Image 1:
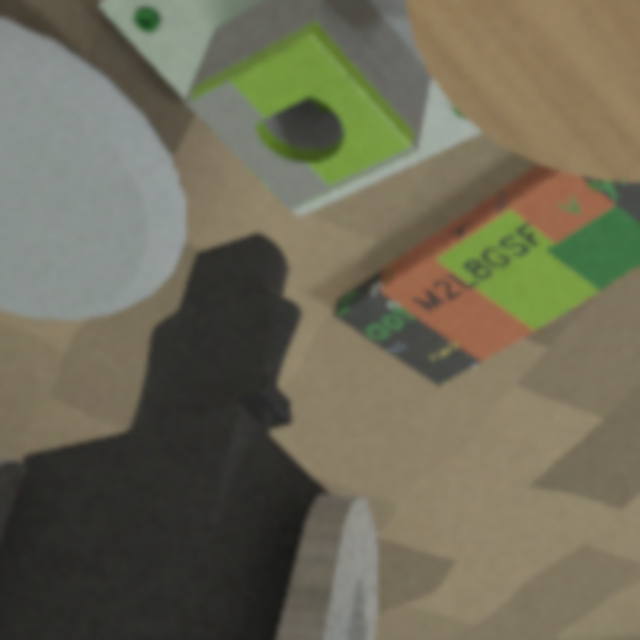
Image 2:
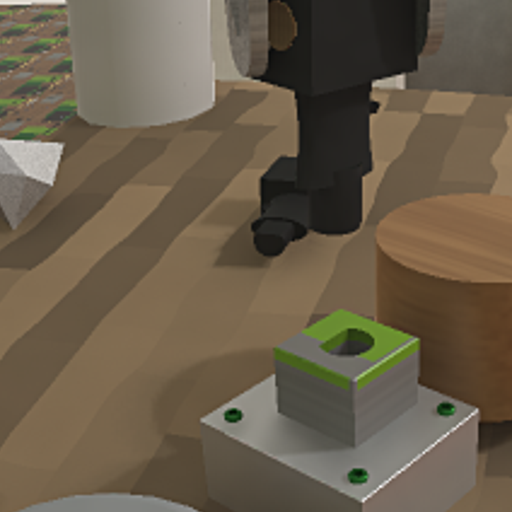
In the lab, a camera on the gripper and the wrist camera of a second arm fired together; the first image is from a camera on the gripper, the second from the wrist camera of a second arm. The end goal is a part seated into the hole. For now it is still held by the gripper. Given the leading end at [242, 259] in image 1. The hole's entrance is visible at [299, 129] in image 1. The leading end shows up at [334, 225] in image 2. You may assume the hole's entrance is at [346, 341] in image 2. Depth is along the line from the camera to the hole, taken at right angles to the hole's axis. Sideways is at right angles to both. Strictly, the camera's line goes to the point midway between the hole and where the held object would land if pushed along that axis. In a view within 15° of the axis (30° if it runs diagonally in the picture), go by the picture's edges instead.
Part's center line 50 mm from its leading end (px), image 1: [146, 631]
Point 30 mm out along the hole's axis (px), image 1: [251, 293]
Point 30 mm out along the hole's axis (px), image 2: [344, 216]
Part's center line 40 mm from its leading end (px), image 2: [334, 38]
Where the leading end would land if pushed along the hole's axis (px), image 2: [337, 337]
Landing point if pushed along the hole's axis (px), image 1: [287, 113]
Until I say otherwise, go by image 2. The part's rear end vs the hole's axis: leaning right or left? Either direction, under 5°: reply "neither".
neither
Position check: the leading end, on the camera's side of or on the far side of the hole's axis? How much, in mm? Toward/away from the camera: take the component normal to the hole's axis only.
Far side, 2.1 mm
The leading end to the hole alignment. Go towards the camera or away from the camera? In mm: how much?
Towards, 2.1 mm
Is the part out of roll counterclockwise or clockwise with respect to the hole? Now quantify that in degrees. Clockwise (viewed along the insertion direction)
Clockwise, 7°
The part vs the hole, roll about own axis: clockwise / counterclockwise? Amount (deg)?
Clockwise, 7°
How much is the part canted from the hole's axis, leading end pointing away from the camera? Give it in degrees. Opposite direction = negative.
-1
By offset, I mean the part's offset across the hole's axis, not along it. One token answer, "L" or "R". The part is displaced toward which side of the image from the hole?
L
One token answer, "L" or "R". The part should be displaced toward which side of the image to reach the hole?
R
